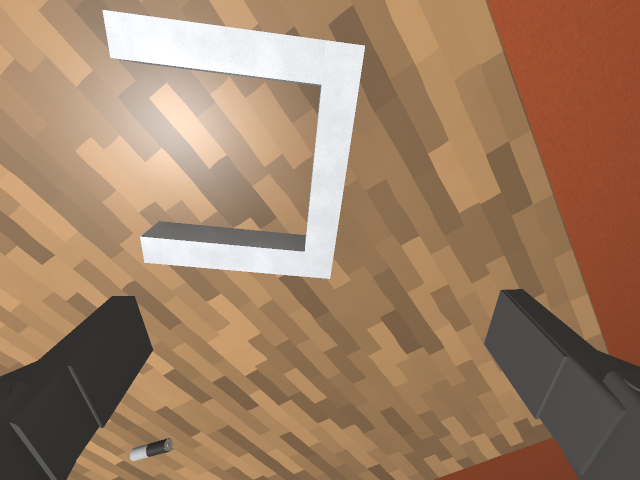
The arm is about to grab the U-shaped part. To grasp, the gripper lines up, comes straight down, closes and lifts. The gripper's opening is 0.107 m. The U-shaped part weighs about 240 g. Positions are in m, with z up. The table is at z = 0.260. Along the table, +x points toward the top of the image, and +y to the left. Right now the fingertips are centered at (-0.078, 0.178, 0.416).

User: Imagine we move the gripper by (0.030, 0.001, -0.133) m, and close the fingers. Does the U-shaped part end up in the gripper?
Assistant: Yes

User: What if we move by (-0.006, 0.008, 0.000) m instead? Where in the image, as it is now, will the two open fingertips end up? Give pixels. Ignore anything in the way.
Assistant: (123, 338) and (461, 332)

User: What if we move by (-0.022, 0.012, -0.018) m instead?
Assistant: (153, 335) and (424, 331)

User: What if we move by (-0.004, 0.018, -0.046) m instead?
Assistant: (160, 260) and (396, 257)

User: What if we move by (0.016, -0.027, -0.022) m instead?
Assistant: (242, 246) and (546, 241)

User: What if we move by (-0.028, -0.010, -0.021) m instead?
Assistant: (214, 340) and (472, 335)

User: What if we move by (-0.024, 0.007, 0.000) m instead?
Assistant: (141, 378) and (453, 372)

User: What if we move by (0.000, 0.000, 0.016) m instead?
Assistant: (112, 367) and (524, 359)

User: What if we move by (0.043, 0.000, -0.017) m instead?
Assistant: (136, 172) and (495, 167)
